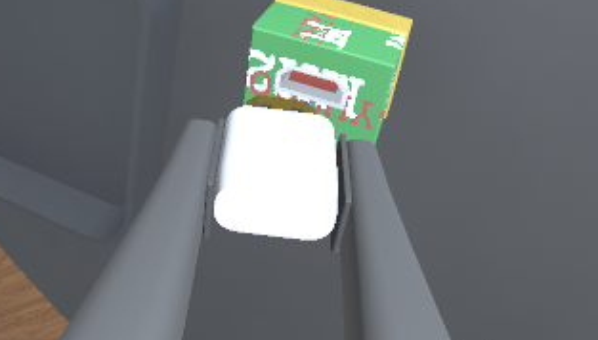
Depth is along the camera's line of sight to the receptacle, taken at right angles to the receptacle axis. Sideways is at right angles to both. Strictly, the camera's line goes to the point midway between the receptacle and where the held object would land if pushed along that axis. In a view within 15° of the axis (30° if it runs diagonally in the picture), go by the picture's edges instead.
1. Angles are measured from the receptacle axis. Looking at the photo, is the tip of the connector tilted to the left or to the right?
To the left.

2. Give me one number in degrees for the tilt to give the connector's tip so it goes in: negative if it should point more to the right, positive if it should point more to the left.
-15°

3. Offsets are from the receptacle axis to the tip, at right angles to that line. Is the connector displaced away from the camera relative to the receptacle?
No

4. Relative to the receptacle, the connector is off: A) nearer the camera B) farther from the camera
A

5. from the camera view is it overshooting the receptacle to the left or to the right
to the left
